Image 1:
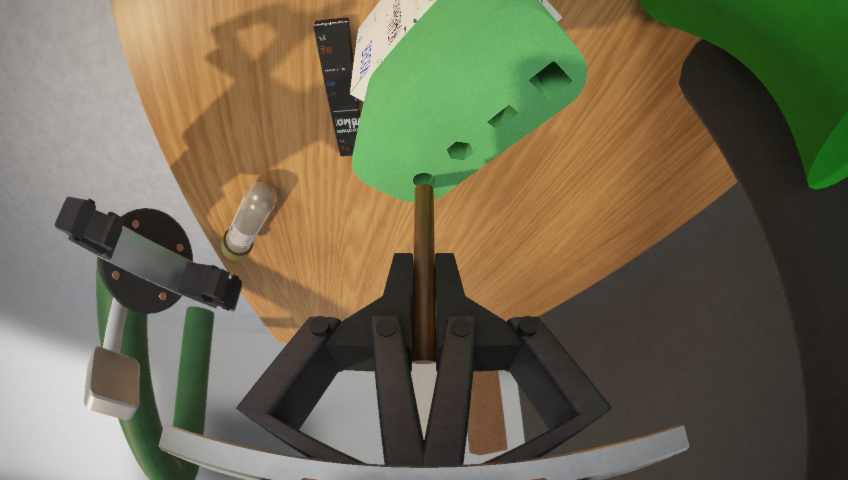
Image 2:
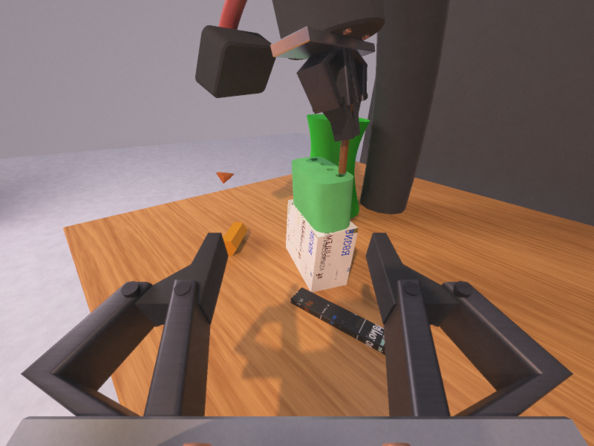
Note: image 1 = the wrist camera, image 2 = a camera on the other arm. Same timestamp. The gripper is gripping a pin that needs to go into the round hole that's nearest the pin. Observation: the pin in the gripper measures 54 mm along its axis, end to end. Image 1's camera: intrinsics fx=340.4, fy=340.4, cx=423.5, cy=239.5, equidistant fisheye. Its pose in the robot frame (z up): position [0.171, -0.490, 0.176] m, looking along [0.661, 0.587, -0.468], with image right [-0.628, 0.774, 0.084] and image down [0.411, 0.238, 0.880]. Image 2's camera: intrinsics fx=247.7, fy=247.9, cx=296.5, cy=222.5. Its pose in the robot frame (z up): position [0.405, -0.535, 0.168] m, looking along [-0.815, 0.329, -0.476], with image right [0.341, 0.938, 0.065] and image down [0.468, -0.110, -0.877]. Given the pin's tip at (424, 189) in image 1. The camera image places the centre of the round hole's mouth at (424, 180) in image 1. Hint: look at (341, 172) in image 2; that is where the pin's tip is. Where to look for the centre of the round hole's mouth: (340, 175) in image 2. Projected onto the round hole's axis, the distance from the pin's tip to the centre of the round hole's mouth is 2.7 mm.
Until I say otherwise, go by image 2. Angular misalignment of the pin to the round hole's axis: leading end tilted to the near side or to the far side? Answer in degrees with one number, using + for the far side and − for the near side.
1
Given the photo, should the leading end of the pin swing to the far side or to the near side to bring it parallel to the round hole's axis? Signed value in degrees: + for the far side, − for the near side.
-1
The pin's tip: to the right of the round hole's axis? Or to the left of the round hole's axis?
right
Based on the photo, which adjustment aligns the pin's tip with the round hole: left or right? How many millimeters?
left, 1 mm
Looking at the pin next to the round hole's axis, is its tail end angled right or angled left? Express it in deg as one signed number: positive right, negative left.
2
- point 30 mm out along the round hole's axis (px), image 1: (424, 263)
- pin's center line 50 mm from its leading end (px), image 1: (423, 348)
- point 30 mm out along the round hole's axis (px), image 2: (342, 137)
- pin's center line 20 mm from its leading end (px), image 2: (344, 147)
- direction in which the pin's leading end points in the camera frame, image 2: [0.00, 0.85, 0.53]
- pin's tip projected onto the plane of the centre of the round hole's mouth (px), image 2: (341, 175)
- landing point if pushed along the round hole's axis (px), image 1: (424, 183)
